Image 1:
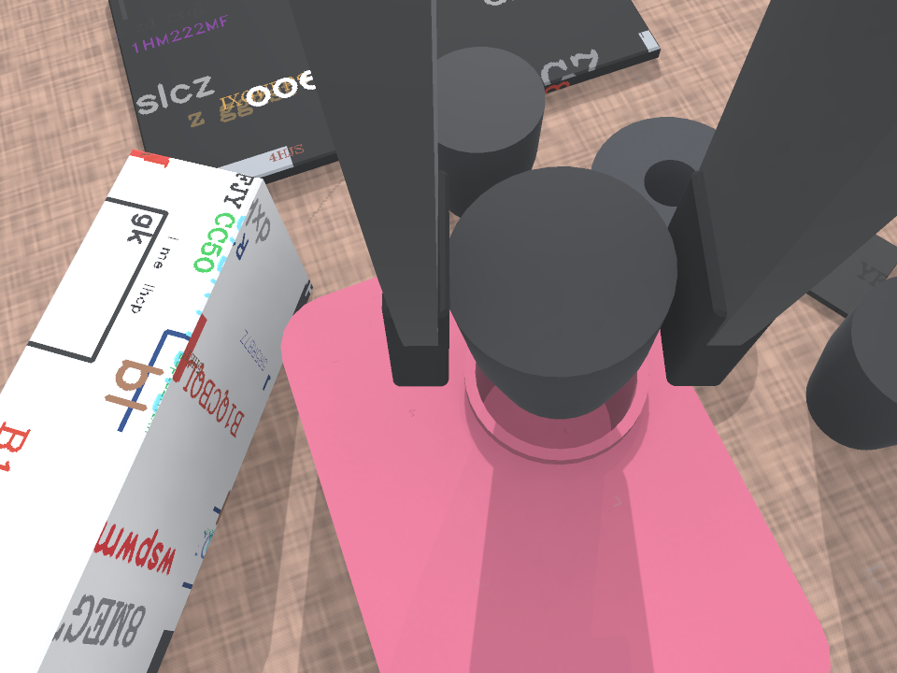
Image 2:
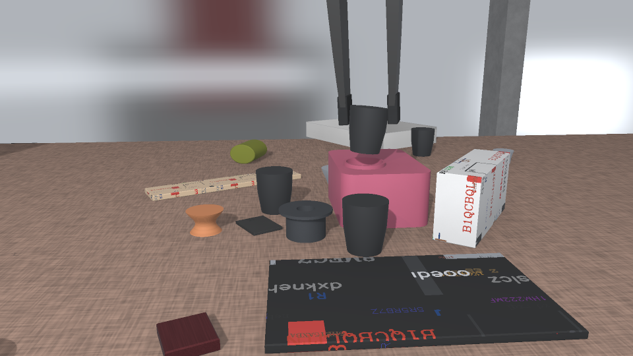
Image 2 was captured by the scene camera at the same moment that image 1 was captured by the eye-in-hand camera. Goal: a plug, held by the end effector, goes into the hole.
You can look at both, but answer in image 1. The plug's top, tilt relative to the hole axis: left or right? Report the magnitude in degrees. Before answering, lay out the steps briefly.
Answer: Bottom at (558, 354)
30 mm back along its center line: (557, 282)
If it were straight, that would be at (575, 272)
The difference has a component of 15.0 px left
At about 7.33 px/mm, that's 15.0 / 7.33 = 2.0 mm
Its top leans asin(2.0 / 30) = 4° that way, so its bottom points right
Answer: Left, 4°

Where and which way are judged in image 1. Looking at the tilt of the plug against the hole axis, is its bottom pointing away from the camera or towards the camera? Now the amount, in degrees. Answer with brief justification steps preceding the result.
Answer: If it were straight, the plug would be seen about 23° from end-on
It's seen about 19° from end-on
Its top leans 23 - 19 = 4° towards the camera, so its bottom points away from the camera
Answer: Away, 4°

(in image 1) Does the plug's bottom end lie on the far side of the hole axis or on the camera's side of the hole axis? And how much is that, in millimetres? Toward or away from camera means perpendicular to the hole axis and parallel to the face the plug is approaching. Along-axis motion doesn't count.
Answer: 0.0 mm
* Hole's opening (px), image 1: (555, 370)
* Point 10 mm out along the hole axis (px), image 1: (560, 349)
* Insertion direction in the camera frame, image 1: [0.05, 0.40, 0.92]
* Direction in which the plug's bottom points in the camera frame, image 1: [0.13, 0.35, 0.93]
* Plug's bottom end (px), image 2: (364, 151)
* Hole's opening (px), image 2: (364, 161)
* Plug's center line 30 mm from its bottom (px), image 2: (369, 113)
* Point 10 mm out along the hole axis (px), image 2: (364, 149)
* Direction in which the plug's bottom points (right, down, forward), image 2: [-0.09, 0.97, 0.22]
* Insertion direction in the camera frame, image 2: [0.00, 0.97, 0.25]
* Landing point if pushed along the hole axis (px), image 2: (364, 161)
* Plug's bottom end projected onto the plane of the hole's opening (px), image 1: (555, 370)

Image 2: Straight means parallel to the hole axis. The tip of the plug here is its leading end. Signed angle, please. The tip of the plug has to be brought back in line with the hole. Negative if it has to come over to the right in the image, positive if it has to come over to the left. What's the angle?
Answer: -5°
